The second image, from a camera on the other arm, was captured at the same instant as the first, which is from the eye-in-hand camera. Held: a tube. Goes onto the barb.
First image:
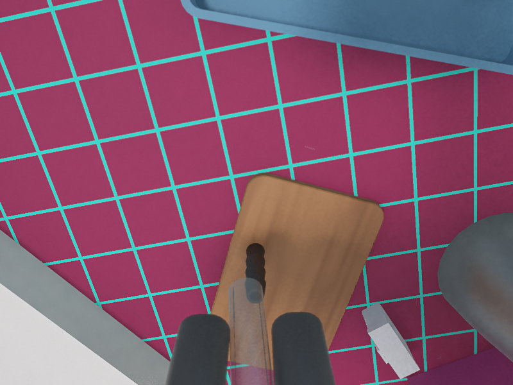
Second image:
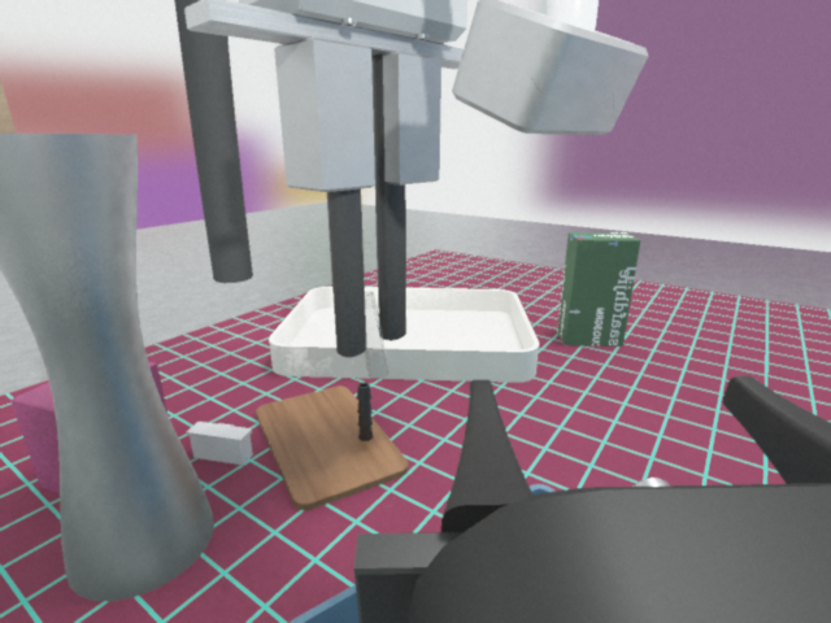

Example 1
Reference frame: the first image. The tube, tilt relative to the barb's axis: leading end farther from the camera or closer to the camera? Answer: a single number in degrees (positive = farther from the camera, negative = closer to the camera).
-10

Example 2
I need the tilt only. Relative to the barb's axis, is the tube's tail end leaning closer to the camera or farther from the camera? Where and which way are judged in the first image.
Farther

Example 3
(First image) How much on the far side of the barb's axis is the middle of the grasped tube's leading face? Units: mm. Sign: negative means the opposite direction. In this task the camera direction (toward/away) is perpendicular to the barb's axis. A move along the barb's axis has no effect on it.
-8

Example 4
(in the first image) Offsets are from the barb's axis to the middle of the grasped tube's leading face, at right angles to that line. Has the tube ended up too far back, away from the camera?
No

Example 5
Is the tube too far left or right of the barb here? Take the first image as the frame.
left

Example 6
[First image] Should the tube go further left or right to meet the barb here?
right

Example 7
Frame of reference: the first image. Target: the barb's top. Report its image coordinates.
(255, 296)

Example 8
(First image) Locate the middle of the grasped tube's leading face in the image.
(245, 289)

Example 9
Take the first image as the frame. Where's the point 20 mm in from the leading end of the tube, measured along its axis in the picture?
(249, 344)

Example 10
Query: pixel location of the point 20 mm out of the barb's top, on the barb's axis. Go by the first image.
(255, 338)

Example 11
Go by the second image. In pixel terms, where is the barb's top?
(363, 385)

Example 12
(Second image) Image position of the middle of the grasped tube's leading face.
(379, 373)

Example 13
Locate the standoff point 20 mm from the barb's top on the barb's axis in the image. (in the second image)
(362, 347)

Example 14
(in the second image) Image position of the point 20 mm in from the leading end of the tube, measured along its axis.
(370, 333)

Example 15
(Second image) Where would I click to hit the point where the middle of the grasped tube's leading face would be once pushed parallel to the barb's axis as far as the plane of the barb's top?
(379, 389)

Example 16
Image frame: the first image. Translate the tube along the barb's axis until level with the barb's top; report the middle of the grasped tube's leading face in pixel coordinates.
(246, 274)

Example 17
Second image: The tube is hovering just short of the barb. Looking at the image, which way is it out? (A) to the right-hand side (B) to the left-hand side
A

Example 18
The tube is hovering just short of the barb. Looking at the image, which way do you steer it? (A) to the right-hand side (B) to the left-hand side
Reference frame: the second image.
B
